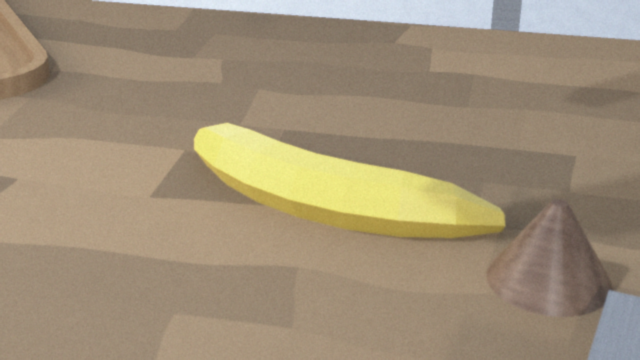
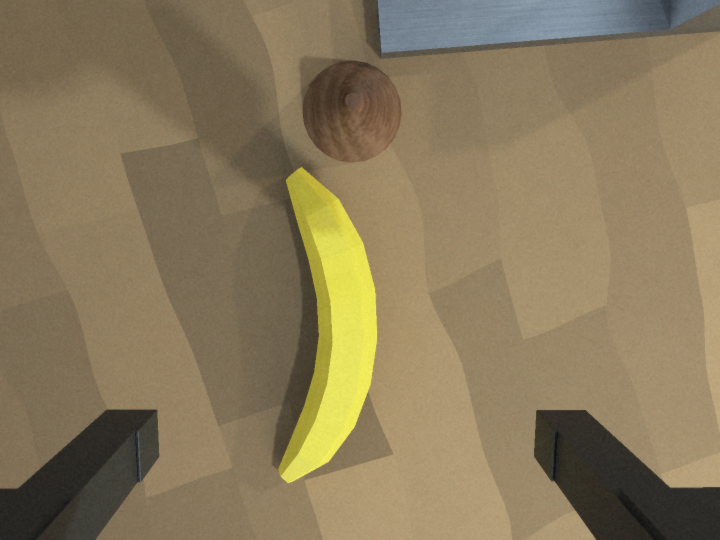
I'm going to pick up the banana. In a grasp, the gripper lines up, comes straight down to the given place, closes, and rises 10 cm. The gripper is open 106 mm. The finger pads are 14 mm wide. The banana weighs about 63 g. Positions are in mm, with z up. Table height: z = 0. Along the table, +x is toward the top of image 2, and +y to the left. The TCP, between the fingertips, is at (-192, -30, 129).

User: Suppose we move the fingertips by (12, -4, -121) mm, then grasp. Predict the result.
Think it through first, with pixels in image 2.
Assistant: Open fingertips: (250, 305) and (463, 306)
Their height above the table: 8 mm
Way in: clear.
The fingers overlap it by 17 mm from their tips.
Width at the pads: 28 mm
Once gripped, the pads press on it head-on.
Weight: about 63 g
Center of mass: (333, 335), 17 mm horizontally from the middle of where it's gripped
The pads can hold that.
Answer: It's held firmly, and lifts cleanly.

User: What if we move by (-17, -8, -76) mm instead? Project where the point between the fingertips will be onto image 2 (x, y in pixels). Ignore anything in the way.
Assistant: (367, 393)

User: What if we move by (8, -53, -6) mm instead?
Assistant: (530, 396)
